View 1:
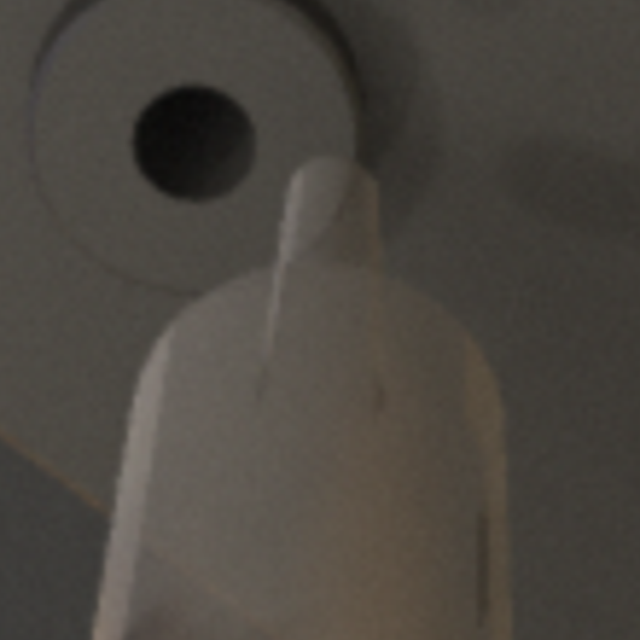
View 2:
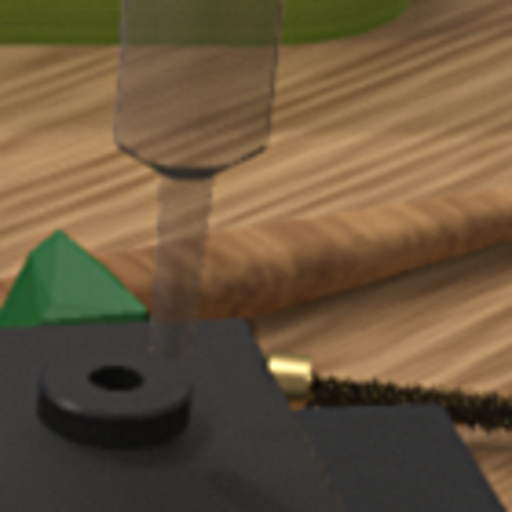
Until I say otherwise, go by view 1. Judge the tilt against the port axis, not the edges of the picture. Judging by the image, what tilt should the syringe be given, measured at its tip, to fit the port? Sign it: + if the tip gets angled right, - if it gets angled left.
-2°
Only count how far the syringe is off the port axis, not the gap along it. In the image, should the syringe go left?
Yes
